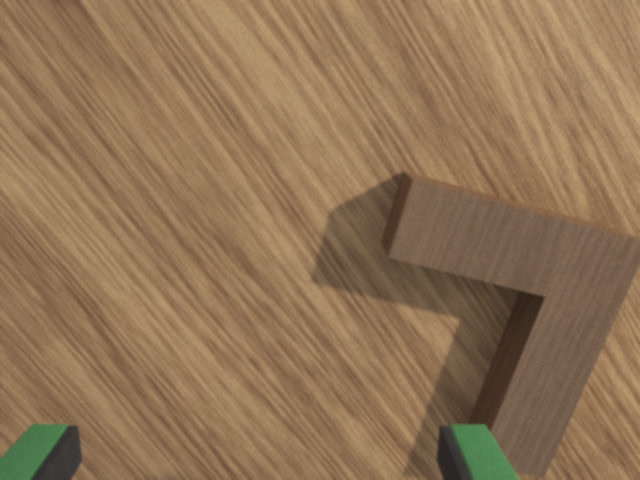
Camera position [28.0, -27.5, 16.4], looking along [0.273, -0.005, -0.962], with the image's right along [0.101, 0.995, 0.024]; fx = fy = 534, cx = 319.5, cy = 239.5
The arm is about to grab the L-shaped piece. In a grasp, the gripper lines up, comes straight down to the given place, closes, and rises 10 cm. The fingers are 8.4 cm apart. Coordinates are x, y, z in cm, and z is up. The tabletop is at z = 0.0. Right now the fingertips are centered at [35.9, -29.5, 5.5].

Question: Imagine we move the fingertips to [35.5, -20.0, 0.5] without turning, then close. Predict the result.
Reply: It's held firmly, and lifts cleanly.
